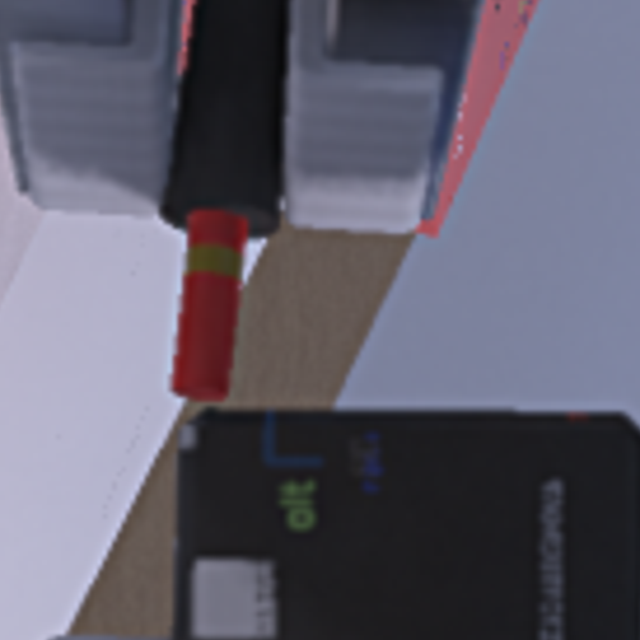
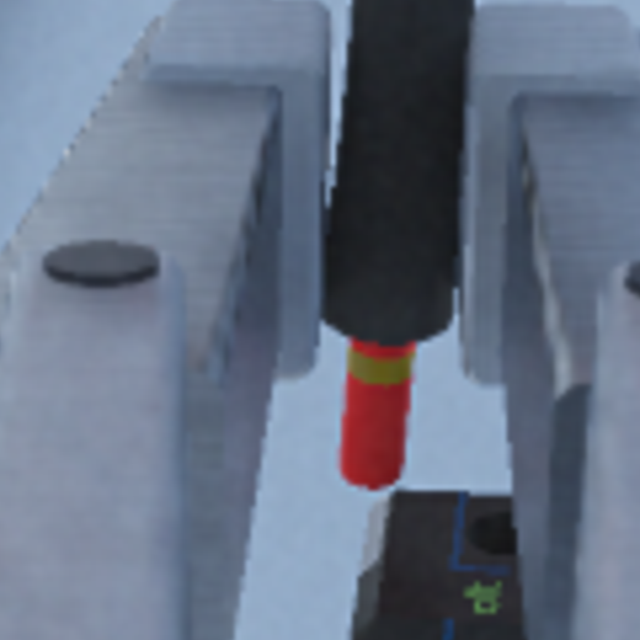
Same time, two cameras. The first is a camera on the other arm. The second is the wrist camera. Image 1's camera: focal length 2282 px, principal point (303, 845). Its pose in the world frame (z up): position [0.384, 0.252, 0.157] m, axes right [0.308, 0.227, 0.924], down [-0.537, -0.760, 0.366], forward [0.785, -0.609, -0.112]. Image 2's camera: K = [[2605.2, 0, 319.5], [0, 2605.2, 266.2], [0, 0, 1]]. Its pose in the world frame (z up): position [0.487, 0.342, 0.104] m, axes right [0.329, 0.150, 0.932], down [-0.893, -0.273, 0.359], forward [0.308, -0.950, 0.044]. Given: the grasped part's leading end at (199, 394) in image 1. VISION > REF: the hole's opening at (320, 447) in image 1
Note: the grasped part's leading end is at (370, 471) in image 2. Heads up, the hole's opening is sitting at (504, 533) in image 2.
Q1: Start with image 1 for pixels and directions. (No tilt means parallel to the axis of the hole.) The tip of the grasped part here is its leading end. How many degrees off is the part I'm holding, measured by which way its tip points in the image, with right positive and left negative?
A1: -5°

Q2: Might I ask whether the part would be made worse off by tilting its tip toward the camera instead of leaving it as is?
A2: No

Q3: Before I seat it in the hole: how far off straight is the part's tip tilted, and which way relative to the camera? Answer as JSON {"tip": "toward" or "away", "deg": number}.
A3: {"tip": "away", "deg": 2}

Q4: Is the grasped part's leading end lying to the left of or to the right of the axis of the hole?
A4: left

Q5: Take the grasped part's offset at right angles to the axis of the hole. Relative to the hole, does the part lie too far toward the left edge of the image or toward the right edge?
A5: It lies too far toward the left edge.
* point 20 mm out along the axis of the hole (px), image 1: (326, 177)
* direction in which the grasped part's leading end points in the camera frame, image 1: [-0.11, 0.99, -0.06]
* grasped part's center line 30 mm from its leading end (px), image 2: (407, 67)
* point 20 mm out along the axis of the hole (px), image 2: (507, 270)
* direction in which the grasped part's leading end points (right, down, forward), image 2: [-0.06, 0.85, 0.53]
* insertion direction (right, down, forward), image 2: [0.02, 0.87, 0.49]
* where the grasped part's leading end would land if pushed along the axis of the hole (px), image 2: (371, 521)
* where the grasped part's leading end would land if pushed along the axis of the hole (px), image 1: (198, 448)

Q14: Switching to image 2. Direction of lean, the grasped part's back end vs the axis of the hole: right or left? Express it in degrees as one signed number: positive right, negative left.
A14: 5

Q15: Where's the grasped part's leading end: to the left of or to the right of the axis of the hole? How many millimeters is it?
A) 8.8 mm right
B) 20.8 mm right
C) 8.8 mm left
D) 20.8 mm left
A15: C

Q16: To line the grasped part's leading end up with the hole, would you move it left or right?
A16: right
